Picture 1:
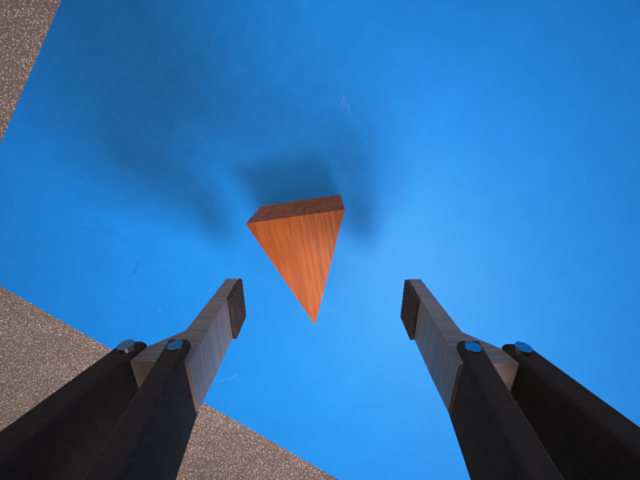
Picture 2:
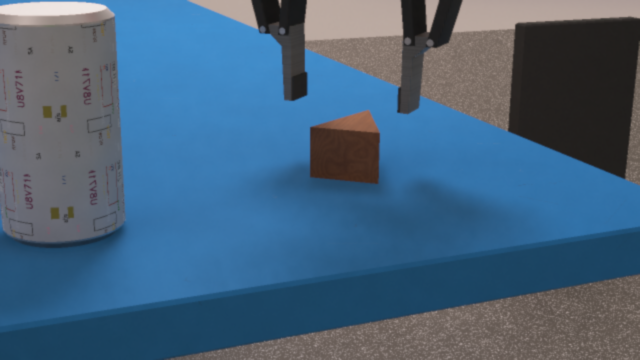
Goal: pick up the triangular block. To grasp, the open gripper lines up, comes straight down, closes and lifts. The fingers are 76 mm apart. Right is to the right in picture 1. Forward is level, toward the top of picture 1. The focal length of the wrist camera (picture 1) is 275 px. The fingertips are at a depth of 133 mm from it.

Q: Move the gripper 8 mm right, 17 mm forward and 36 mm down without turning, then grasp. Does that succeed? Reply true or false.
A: false
